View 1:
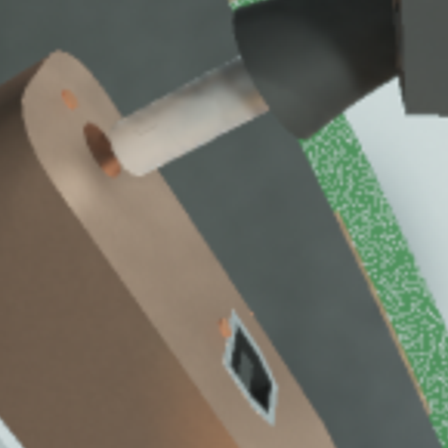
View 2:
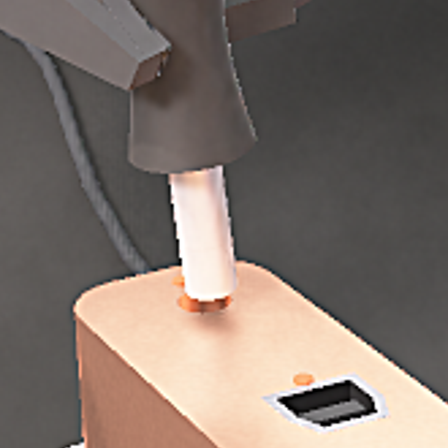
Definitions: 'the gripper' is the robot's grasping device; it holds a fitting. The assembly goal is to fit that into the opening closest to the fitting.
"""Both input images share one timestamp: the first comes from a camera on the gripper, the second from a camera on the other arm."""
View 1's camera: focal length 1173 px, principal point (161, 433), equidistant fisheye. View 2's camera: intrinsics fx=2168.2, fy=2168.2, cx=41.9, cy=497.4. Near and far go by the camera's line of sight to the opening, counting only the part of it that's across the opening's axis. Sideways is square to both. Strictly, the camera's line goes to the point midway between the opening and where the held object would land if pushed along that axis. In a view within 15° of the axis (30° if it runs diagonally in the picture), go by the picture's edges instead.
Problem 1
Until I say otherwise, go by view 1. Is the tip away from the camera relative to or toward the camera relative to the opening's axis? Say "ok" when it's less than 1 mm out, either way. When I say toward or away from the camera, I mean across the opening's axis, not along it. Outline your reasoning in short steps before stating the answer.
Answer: View 1: tip at (126, 150), opening at (102, 149)
View 2: tip at (212, 288), opening at (204, 301)
Let g be the gap along the axis, d the offset away from view 1's camera, and s the offset downward in view 1
s ≈ 1.1 mm
In view 1 it looks 2.0 mm out along the axis: 0.93 g + 0.36 d = 2.0
In view 2 it looks 0.9 mm across the axis (right is positive): 0.98 d + 0.19 s = 0.9
Solving: g = 1.9 mm, d = 0.7 mm
Answer: ok

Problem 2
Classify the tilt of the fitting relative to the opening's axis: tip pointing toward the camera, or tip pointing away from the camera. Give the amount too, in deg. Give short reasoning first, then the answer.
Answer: Tip at (126, 150)
20 mm back along its center line: (310, 53)
If it were straight, that would be at (314, 51)
The difference has a component of 3.7 px toward the camera
At about 1.9 px/mm, that's 3.7 / 1.9 = 1.9 mm
Its rear end leans asin(1.9 / 20) = 5° that way, so its tip points away from the camera
Answer: away, 5 deg
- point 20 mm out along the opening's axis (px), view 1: (289, 50)
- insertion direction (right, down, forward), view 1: [-0.84, 0.36, 0.41]
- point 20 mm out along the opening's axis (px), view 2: (197, 124)
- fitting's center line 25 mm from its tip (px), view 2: (180, 66)
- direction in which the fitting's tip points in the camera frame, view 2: [0.17, 0.85, 0.50]
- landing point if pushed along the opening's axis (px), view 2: (212, 304)
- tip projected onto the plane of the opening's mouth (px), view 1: (110, 159)

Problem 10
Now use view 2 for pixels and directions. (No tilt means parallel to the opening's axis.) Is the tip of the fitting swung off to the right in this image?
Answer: Yes.

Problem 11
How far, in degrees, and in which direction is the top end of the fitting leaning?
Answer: 6° to the left
